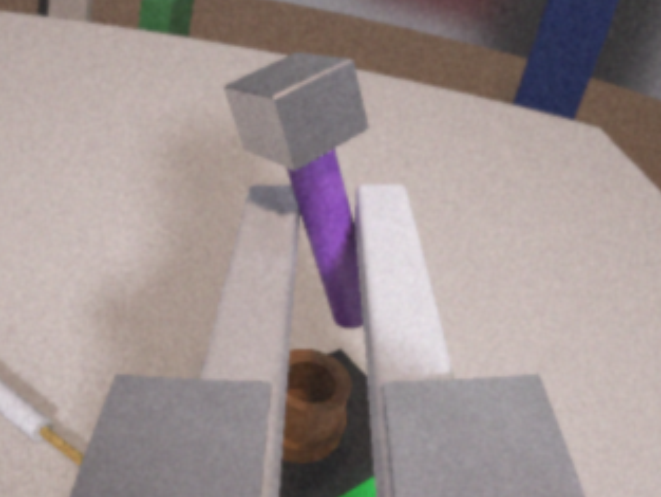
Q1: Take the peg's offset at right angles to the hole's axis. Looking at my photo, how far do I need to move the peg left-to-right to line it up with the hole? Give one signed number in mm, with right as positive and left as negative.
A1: -5 mm
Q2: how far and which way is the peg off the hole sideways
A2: 5 mm right
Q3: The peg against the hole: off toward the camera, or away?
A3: away
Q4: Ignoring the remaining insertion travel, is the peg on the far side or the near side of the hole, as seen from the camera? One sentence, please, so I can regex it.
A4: It is on the far side.
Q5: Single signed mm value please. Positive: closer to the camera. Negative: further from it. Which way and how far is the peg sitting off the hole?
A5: -10
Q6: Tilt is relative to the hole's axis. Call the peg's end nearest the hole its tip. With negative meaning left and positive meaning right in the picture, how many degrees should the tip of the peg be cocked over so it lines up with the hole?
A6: -25°
